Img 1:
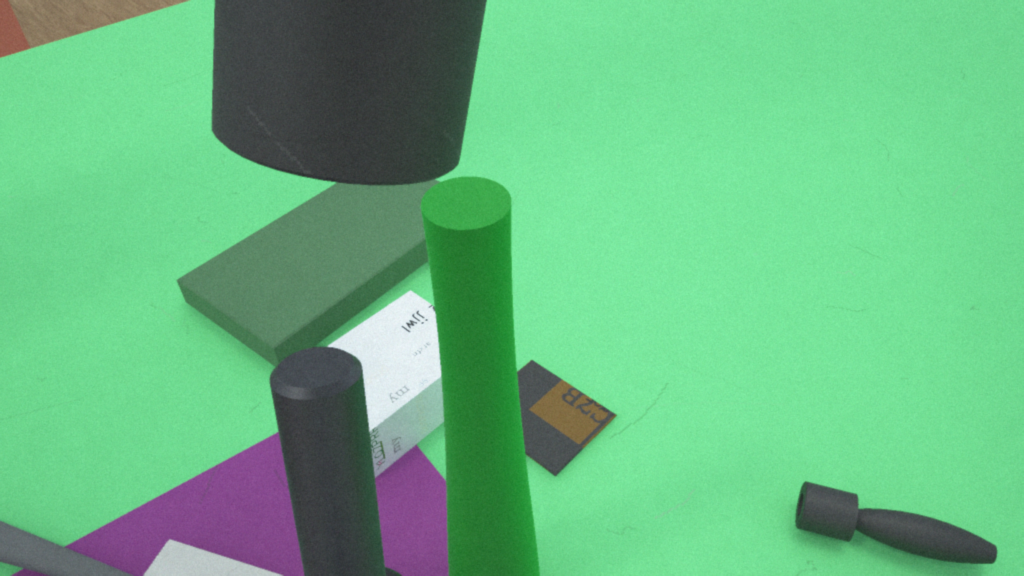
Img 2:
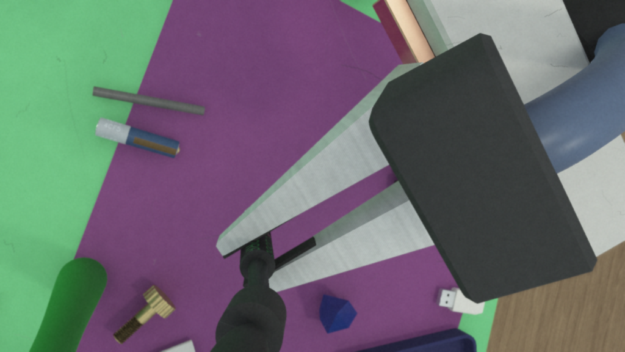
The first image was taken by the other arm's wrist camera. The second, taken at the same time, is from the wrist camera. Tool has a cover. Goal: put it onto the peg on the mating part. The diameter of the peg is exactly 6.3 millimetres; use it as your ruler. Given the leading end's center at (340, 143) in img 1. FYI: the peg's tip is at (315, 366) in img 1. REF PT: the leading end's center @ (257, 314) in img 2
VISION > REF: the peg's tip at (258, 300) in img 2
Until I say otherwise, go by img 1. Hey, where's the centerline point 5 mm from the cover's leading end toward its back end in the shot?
(348, 56)

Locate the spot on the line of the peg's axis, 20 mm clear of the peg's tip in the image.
(272, 72)

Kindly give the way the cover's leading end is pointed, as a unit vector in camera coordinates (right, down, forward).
[-0.19, 0.88, 0.43]

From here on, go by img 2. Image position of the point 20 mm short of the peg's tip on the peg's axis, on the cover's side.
(260, 338)

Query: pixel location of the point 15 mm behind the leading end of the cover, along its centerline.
(248, 337)

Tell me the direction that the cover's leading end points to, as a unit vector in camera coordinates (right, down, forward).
[0.00, -0.02, 1.00]

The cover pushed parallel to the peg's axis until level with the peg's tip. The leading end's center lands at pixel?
(256, 286)

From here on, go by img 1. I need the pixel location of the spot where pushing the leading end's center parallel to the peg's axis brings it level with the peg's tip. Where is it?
(366, 379)

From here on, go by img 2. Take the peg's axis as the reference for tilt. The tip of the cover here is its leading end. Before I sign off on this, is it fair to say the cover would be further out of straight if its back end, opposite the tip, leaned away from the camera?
No

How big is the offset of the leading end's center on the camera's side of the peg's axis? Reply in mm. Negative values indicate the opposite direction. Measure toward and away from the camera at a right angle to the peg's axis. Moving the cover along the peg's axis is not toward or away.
4

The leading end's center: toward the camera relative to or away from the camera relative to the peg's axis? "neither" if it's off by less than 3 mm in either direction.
toward

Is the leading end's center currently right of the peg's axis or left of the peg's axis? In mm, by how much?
1 mm left

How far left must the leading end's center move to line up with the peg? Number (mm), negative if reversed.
-1

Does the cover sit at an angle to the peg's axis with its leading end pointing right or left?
right

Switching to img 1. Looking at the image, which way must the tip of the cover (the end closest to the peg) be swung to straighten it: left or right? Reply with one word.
right

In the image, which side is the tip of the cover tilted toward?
Left

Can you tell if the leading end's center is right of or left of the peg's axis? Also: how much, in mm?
3 mm right

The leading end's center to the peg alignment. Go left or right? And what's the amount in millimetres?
3 mm left
